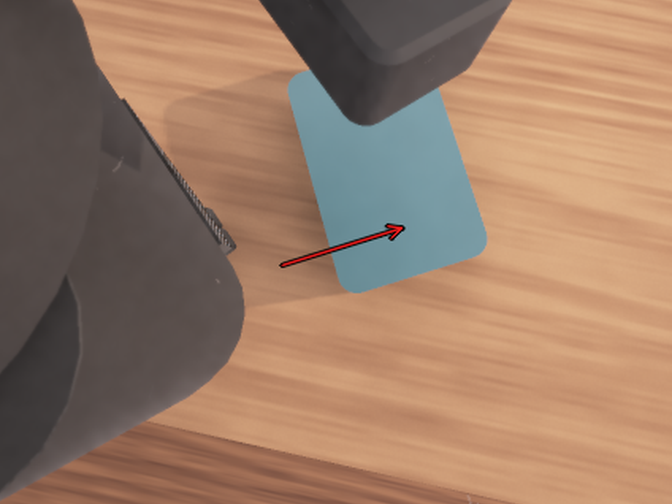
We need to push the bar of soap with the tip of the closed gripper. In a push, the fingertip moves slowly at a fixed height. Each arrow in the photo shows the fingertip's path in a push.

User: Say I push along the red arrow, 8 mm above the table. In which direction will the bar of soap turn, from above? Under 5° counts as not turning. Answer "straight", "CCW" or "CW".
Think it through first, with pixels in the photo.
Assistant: The push goes from (282, 265) to (401, 228).
In the photo, it goes mostly right.
The center of mass is at (386, 167).
The push's line passes below the center of mass.
Pushing right, below the center of mass, turns it counterclockwise.
Answer: CCW
